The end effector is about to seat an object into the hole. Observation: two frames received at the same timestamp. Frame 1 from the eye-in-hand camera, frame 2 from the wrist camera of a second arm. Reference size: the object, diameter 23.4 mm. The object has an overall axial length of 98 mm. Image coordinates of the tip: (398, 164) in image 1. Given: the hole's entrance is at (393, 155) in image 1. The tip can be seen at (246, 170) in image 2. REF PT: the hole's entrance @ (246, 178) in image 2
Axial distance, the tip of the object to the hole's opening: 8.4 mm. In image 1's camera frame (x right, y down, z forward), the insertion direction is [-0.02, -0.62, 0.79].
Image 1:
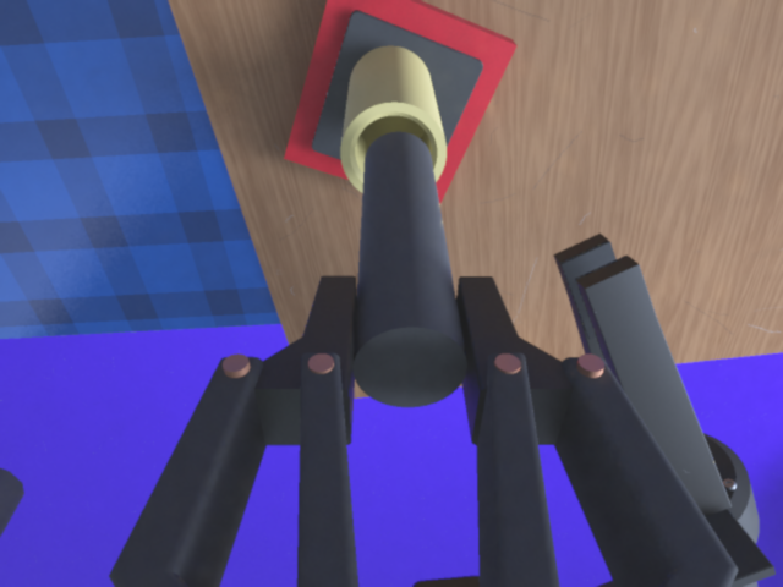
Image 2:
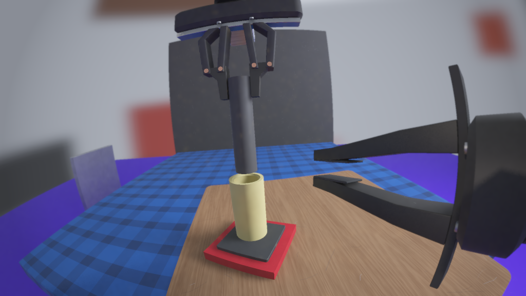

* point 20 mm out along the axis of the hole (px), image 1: (395, 180)
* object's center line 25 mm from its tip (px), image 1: (400, 199)
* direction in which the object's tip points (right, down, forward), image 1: [-0.02, -0.61, 0.79]
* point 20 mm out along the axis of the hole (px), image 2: (244, 160)
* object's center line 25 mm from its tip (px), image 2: (244, 147)
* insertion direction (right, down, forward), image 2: [0.06, 0.98, 0.20]
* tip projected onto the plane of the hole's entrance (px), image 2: (247, 177)
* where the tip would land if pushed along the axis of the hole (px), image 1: (397, 154)

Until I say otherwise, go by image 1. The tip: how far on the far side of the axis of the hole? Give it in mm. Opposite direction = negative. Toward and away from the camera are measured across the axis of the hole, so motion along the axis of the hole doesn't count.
-0.3
